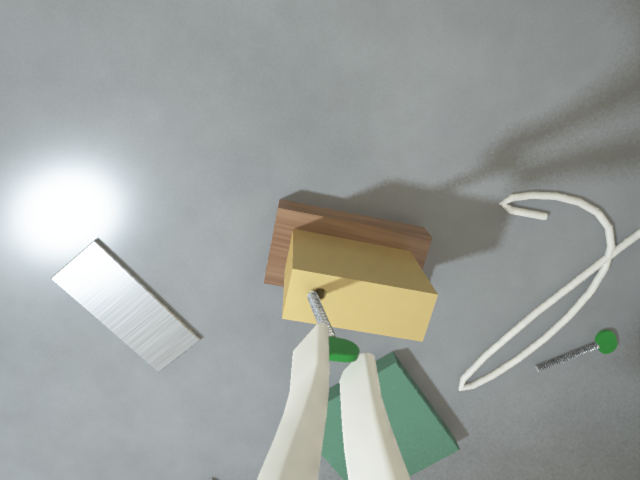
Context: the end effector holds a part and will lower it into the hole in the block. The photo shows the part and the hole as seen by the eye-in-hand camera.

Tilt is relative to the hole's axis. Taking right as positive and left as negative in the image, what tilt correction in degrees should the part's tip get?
7°
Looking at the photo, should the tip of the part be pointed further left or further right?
It should be pointed further right.
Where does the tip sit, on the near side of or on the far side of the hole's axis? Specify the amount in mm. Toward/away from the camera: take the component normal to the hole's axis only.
0.4 mm to the near side
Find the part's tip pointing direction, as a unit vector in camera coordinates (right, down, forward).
[-0.17, -0.27, 0.95]
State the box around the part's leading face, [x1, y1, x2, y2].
[307, 290, 317, 300]
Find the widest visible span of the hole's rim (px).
12
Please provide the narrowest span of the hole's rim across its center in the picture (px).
11
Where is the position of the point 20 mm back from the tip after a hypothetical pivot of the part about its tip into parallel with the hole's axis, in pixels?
x=314, y=323
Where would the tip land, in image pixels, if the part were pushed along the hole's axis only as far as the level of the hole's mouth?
x=312, y=294
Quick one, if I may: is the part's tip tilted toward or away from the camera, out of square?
Away
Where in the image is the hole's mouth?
x=319, y=294
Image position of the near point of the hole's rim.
x=319, y=288
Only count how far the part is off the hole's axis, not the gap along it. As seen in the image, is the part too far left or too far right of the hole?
Too far left
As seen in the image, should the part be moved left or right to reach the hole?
Right
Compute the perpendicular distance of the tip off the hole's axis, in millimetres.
2.9
